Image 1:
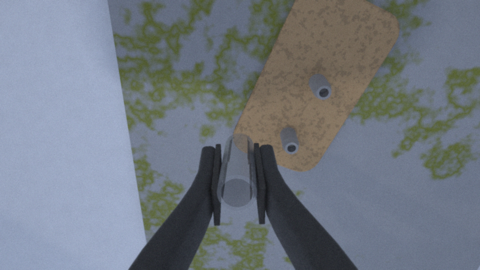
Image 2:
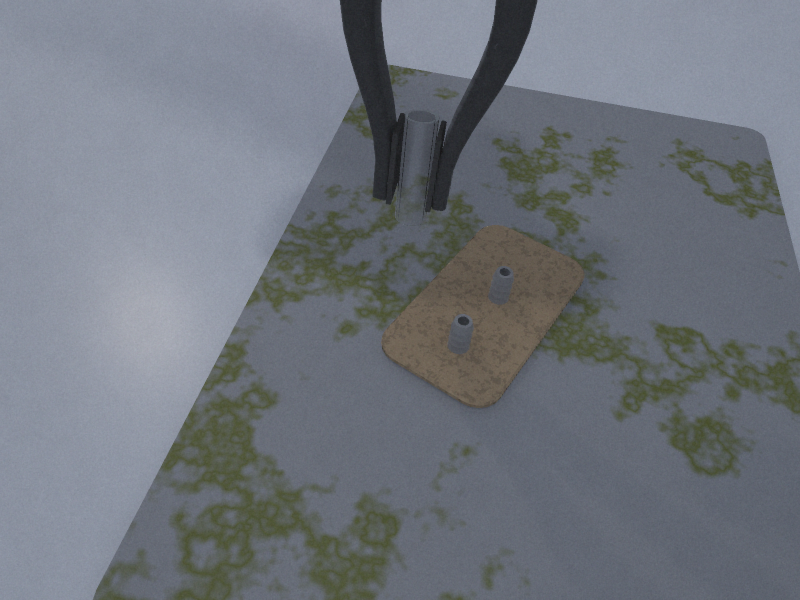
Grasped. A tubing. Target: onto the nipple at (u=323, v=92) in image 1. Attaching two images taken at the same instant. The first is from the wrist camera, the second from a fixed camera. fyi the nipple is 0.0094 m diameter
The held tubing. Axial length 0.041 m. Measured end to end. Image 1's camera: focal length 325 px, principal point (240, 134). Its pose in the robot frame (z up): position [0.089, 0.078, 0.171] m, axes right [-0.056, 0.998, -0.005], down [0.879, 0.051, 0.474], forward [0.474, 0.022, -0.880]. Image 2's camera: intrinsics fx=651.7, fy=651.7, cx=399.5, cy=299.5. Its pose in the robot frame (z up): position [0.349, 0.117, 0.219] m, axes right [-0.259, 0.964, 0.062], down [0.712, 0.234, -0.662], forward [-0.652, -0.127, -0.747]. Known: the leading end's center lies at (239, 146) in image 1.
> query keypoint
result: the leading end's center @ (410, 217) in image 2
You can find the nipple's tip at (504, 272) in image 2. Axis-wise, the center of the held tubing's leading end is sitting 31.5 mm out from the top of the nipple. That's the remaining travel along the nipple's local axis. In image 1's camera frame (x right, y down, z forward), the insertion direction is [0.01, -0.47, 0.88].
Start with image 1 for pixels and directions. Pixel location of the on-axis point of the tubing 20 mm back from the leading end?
(238, 165)
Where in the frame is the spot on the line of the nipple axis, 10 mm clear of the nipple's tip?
(328, 100)
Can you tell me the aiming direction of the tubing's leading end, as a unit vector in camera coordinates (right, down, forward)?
[0.02, -0.31, 0.95]
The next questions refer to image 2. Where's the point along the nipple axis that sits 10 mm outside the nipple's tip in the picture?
(509, 255)
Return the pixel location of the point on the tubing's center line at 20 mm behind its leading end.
(415, 171)
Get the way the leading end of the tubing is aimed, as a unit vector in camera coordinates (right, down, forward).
[-0.09, 0.78, 0.62]
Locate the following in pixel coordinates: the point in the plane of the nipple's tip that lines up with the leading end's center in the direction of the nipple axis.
(405, 273)
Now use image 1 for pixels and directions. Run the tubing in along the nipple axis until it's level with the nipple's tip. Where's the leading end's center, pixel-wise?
(239, 115)
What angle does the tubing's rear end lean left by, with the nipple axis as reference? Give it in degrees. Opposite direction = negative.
-2
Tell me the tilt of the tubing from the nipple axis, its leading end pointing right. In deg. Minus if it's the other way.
-2
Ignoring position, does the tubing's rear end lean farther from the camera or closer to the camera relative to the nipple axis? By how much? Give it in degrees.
10° closer
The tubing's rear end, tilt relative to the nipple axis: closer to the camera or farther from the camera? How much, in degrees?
10° closer
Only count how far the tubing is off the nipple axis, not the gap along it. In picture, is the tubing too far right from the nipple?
No
